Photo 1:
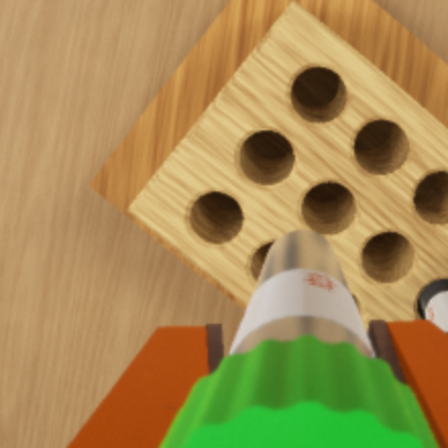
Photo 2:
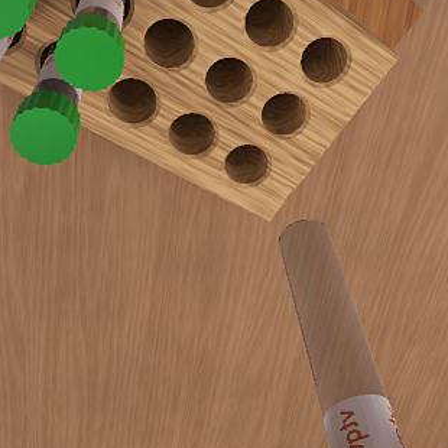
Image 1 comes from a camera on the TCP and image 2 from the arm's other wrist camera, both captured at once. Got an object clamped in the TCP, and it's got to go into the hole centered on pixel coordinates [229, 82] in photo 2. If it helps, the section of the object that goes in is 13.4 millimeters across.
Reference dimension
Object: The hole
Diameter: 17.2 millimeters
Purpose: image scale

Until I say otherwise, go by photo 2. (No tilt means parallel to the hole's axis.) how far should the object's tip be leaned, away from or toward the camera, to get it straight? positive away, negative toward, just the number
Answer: +11°
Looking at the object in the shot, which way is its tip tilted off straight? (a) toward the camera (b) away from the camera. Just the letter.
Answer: a
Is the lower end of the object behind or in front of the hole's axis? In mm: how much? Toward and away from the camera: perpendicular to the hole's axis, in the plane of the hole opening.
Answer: 13.1 mm behind
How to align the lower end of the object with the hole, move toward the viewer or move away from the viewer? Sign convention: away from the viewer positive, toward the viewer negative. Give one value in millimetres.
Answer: -13.1
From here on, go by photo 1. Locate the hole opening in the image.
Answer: (329, 210)
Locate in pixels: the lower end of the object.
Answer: (301, 264)
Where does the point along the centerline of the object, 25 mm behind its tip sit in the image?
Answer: (301, 288)
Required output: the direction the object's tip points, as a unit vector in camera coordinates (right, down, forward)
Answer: [0.17, 0.00, 0.99]
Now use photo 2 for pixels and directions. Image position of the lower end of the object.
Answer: (303, 236)
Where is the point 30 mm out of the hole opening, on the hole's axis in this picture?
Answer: (240, 116)
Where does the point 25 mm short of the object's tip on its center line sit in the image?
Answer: (327, 315)
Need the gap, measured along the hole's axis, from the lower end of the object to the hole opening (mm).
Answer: 82.5
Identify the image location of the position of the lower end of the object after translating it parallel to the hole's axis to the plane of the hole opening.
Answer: (255, 108)
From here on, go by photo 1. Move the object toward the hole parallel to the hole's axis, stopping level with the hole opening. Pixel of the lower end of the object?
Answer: (301, 173)
